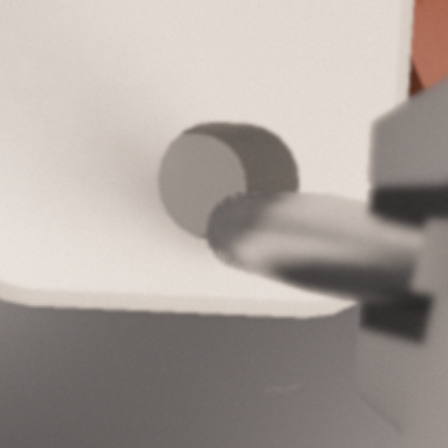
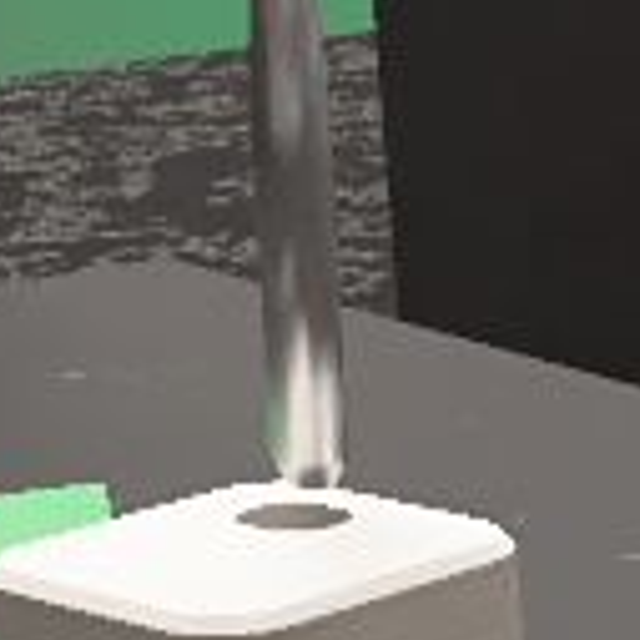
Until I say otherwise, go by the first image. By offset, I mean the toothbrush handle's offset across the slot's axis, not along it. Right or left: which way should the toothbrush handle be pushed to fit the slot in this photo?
It should be pushed to the left.

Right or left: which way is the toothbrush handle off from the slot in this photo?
It's off to the right.

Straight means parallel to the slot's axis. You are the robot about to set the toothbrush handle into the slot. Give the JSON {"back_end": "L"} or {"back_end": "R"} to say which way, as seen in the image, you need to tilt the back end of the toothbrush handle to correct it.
{"back_end": "R"}

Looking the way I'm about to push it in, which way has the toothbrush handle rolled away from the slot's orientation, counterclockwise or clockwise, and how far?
Clockwise, 9°.

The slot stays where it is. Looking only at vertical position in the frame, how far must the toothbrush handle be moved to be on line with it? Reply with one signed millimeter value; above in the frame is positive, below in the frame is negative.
+5.9 mm

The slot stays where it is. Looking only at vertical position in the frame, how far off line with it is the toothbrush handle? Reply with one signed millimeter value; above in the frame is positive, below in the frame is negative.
-5.9 mm
